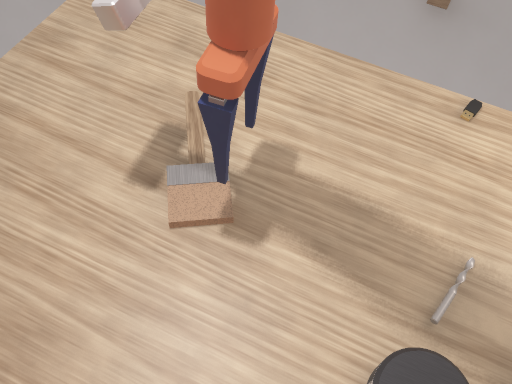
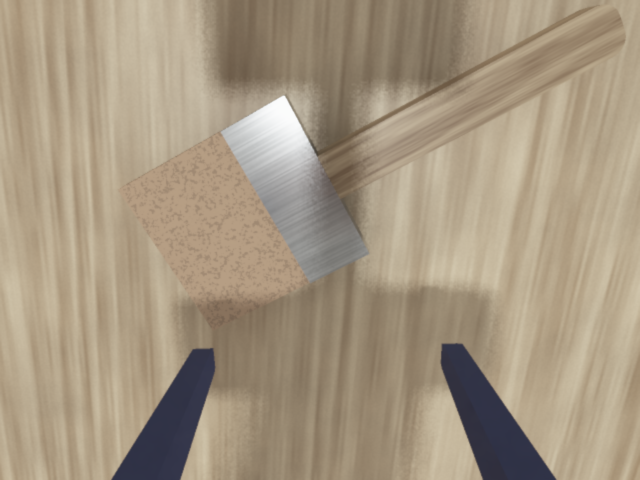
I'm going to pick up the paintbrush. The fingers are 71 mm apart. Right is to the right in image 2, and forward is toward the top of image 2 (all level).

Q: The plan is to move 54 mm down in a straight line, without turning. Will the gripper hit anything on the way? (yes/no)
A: yes
